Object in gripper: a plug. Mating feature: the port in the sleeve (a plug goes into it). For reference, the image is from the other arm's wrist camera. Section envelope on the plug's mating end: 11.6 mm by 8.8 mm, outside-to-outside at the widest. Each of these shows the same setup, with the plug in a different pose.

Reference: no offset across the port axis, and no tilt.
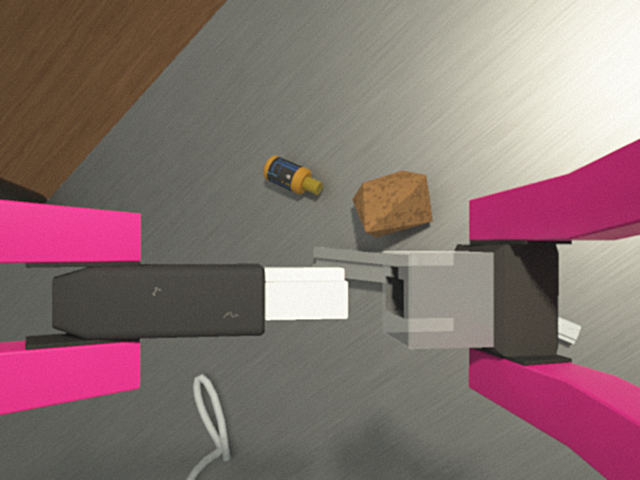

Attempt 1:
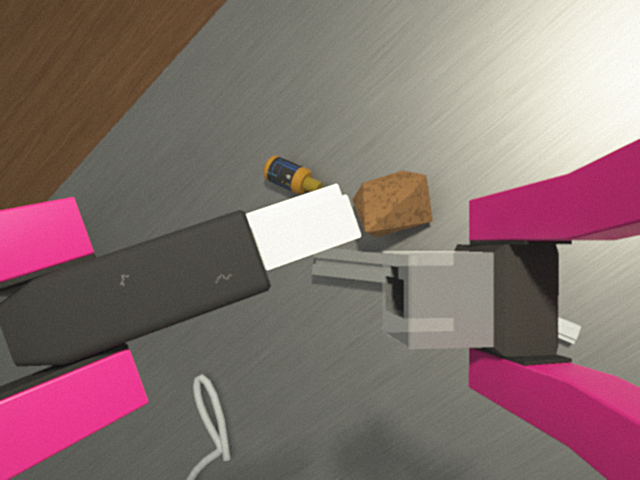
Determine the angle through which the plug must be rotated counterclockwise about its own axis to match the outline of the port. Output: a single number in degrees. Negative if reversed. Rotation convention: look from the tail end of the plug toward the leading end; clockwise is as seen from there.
-2

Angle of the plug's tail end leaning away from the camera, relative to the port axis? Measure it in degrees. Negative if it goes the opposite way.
0
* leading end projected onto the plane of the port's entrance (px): (426, 219)
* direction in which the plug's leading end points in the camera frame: [0.93, -0.33, 0.17]
